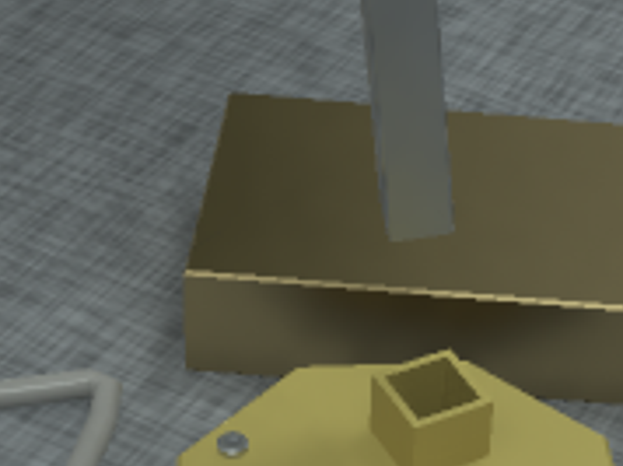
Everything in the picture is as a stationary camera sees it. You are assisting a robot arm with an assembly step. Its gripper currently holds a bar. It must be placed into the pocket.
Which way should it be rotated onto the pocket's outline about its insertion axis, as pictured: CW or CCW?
CCW

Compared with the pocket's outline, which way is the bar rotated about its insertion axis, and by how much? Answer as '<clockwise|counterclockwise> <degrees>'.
clockwise 19.7

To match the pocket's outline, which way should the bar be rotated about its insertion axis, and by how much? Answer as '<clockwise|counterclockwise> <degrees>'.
counterclockwise 19.7

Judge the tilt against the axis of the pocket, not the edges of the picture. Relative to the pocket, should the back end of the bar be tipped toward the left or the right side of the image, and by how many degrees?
Toward the right side, 6.0 degrees

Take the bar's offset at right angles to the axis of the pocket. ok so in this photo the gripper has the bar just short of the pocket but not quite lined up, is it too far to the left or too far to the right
too far to the left

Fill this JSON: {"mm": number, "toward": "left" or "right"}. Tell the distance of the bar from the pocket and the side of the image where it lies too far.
{"mm": 4.1, "toward": "left"}

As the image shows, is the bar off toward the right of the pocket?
No

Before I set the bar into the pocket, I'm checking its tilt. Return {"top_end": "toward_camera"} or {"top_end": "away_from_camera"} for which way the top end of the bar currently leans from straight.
{"top_end": "toward_camera"}

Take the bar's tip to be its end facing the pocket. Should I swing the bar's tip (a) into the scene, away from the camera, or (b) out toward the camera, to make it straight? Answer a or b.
b

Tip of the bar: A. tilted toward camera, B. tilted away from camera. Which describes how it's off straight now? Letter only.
B

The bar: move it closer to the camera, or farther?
Closer
